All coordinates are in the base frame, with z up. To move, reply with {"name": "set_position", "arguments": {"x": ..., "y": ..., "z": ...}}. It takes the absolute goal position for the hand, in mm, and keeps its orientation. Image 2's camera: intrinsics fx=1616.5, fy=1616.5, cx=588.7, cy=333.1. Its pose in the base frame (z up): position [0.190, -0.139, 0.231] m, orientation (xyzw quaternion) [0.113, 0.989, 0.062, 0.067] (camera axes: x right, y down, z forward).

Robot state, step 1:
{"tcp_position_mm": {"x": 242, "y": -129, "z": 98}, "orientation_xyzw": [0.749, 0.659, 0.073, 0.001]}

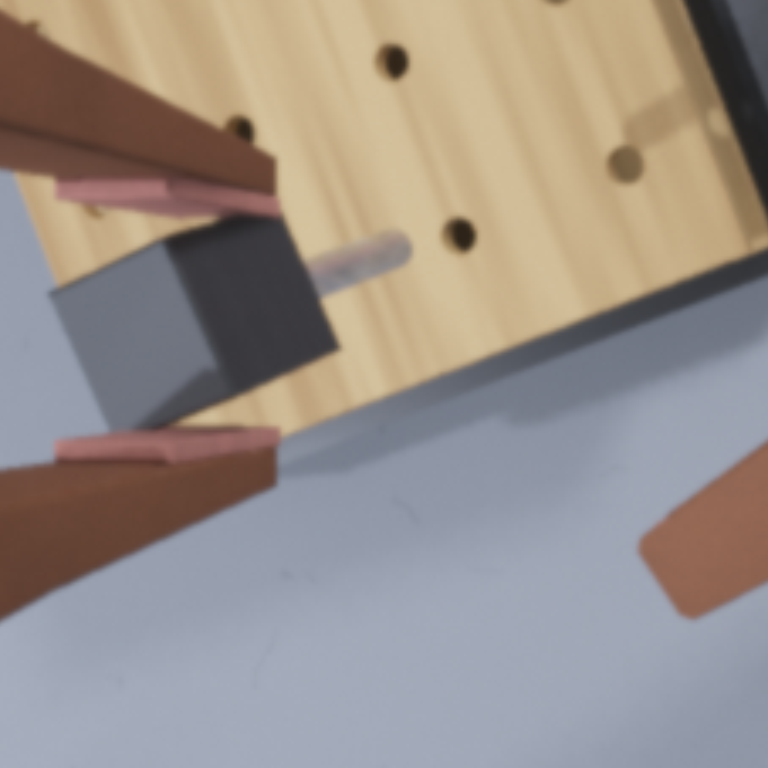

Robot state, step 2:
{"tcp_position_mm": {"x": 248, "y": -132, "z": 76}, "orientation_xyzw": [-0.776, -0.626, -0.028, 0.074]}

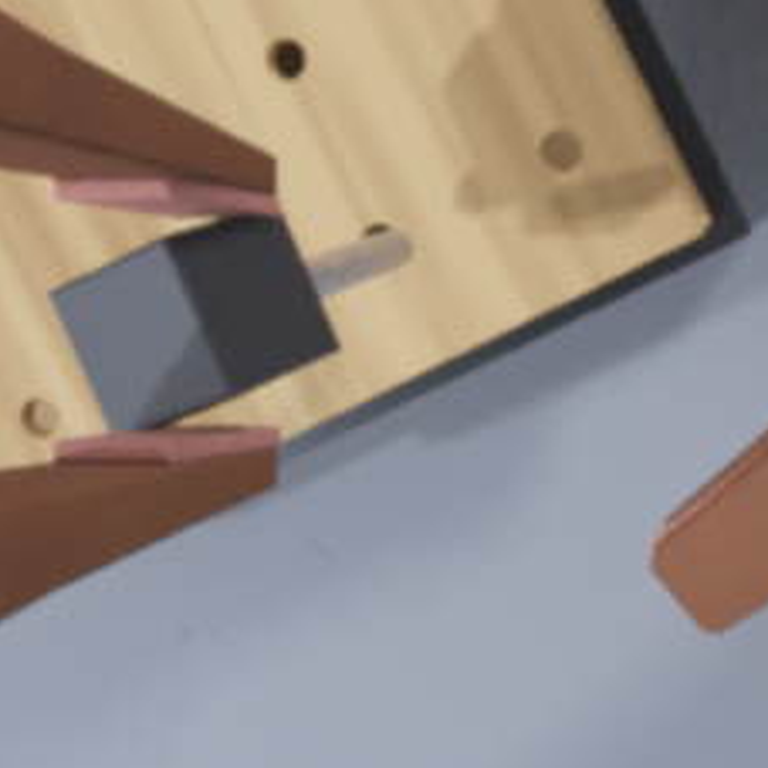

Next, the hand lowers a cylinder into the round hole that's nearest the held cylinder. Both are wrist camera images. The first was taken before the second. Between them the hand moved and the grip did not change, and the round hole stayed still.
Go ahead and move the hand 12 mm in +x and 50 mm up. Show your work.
Now at {"x": 248, "y": -132, "z": 76}
Move by {"x": 12, "y": 0, "z": 50}
x: 248 + 12 = 260
y: -132 + 0 = -132
z: 76 + 50 = 126
=> {"name": "set_position", "arguments": {"x": 260, "y": -132, "z": 126}}
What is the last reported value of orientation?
[-0.776, -0.626, -0.028, 0.074]
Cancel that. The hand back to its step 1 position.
{"name": "set_position", "arguments": {"x": 242, "y": -129, "z": 98}}
